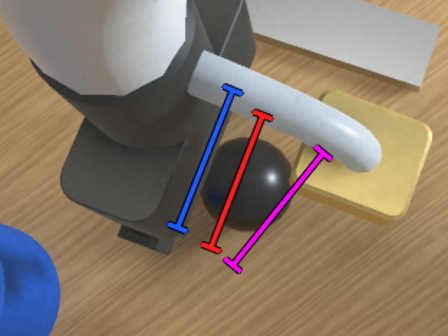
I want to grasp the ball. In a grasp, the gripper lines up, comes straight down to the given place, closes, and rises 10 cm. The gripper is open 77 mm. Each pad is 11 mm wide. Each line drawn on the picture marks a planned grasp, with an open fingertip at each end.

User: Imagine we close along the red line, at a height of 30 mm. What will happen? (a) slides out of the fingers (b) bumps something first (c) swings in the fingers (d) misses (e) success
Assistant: e
